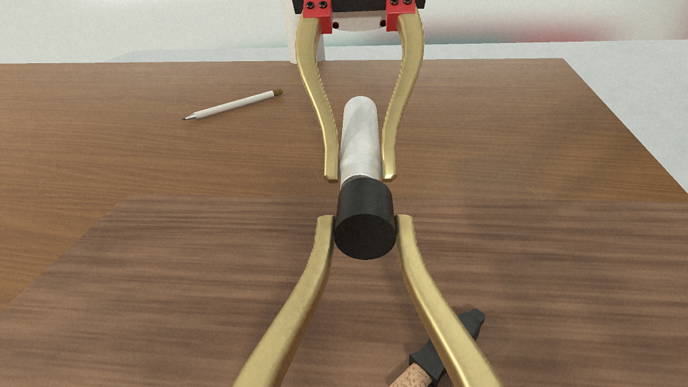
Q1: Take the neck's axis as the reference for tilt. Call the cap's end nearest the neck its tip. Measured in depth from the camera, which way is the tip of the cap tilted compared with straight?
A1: Away from the camera

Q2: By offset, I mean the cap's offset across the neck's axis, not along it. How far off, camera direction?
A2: 4.1 mm too close to the camera.

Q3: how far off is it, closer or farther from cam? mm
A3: closer, 4.1 mm

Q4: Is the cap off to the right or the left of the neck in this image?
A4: The right
